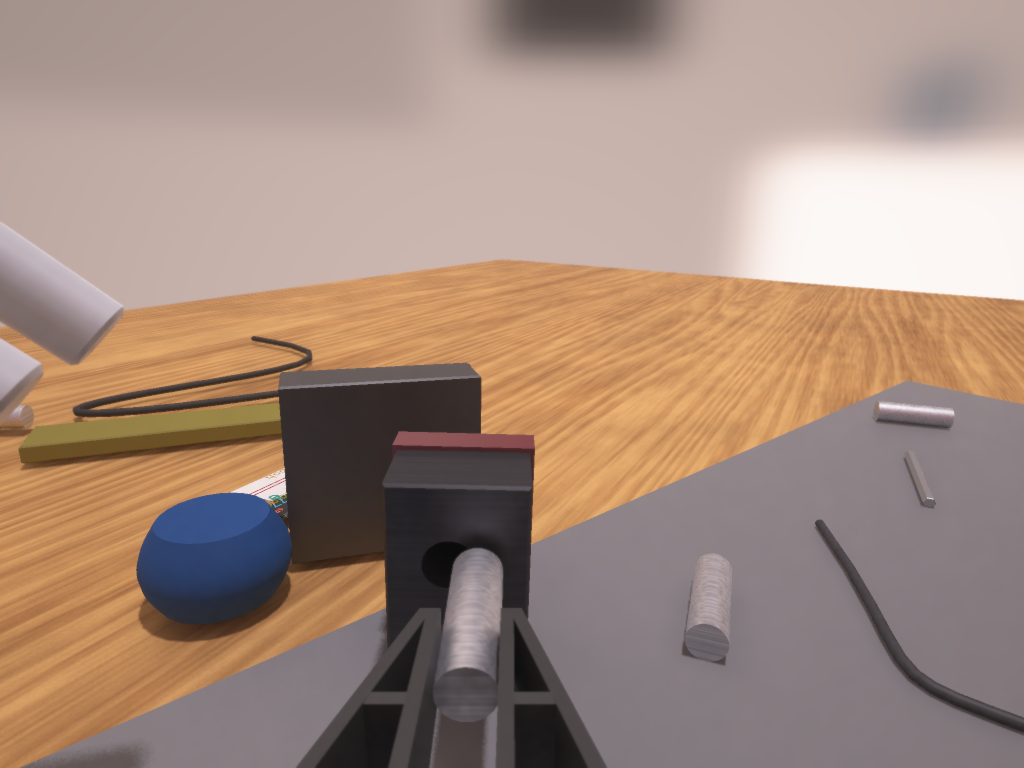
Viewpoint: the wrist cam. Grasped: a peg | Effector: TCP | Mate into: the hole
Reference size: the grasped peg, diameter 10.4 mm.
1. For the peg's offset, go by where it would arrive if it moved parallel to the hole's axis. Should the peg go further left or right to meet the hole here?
left
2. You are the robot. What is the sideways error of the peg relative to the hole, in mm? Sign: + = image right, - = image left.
+6.1 mm
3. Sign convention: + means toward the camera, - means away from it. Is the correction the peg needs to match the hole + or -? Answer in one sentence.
The correction is -.
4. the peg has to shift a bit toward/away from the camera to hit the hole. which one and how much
away, 1.9 mm
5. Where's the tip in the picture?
(477, 570)
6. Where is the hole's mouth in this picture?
(448, 565)
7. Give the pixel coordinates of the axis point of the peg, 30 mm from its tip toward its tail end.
(468, 674)
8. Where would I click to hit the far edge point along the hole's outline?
(446, 589)
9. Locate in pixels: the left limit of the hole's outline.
(421, 562)
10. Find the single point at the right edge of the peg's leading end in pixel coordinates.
(502, 573)
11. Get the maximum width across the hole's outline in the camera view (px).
55 px
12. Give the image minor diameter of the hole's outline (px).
48 px
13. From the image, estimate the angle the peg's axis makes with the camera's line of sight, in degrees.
33°
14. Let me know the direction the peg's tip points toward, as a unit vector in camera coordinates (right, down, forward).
[0.00, -0.28, 0.96]
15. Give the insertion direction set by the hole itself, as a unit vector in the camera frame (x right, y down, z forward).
[0.00, -0.28, 0.96]
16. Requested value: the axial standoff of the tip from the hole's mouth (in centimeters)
0.33 cm
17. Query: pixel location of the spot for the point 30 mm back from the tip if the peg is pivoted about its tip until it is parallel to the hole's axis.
(468, 674)
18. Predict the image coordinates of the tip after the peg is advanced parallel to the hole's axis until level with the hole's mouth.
(478, 561)
